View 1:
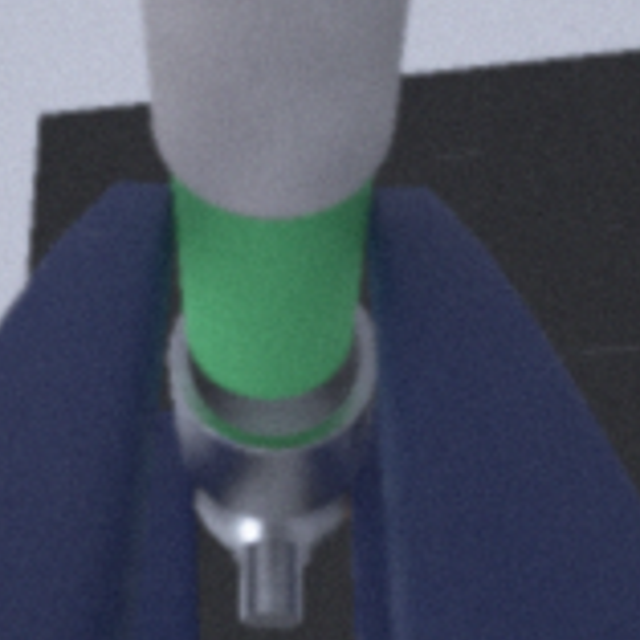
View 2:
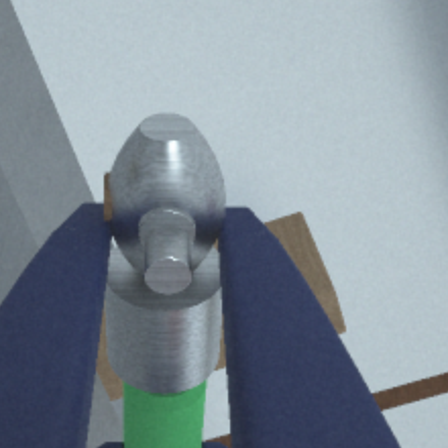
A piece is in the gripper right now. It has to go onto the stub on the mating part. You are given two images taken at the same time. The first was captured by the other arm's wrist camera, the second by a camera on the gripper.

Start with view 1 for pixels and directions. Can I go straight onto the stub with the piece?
Yes. It's lined up and straight, so guide it straight on.
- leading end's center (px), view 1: [273, 354]
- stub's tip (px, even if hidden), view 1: [269, 329]
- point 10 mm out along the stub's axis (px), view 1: [268, 369]
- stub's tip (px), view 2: [164, 372]
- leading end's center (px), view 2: [163, 351]
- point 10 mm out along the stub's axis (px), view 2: [166, 336]
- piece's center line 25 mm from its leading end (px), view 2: [164, 252]
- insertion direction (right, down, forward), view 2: [-0.01, 0.79, 0.62]
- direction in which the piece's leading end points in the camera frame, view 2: [0.00, 0.79, 0.62]
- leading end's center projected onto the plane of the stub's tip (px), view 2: [162, 372]
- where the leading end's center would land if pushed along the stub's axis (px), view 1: [274, 329]
